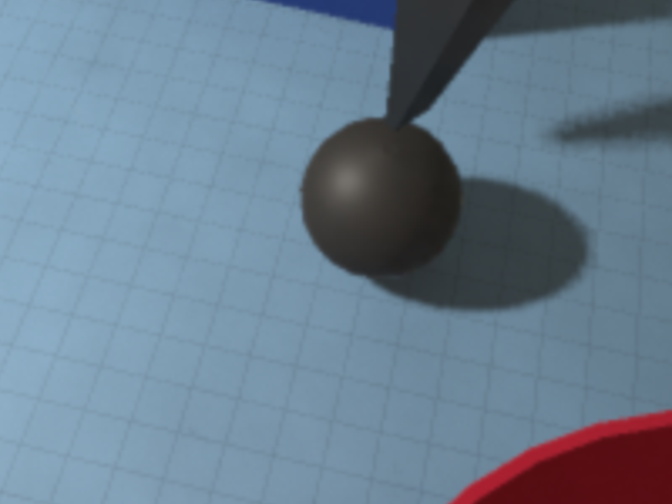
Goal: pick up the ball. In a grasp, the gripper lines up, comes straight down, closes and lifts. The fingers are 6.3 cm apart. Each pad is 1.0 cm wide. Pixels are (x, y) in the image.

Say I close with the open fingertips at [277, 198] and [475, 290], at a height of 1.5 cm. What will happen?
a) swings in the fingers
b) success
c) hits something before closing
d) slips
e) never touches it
b
